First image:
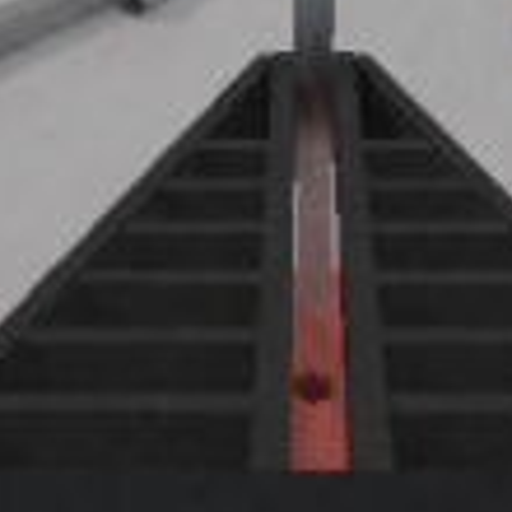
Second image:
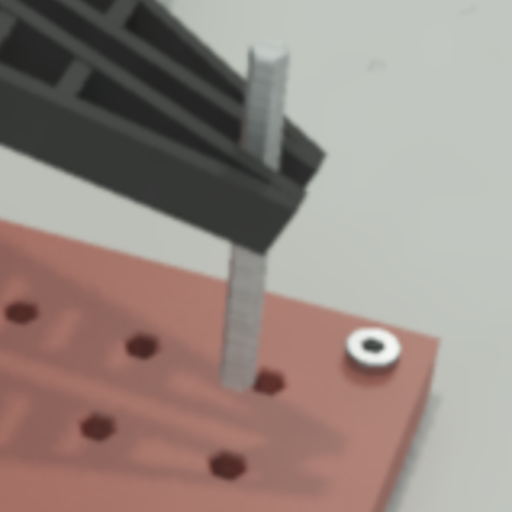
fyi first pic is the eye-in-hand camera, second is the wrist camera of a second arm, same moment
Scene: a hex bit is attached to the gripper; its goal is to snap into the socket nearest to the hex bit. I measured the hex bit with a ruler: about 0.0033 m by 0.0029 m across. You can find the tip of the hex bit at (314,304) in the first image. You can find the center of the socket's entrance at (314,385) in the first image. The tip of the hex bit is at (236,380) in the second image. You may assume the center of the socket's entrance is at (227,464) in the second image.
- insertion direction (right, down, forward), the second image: [-0.01, 0.75, 0.66]

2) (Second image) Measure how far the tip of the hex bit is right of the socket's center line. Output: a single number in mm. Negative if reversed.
0
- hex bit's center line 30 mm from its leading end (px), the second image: (264,101)

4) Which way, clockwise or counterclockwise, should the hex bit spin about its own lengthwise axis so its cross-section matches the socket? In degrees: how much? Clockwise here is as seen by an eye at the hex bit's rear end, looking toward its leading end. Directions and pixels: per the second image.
Hard to tell from this view: somewhere between 19° clockwise and 10° counterclockwise. I'd look again from closer, or from another side.
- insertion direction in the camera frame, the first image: [0.01, 0.80, 0.61]
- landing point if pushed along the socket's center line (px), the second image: (227,464)
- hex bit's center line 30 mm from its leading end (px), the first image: (313,26)
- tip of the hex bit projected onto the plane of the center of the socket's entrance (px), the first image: (314,385)
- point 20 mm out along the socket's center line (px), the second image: (245,298)
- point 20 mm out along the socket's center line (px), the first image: (314,222)
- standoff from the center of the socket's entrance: 10 mm
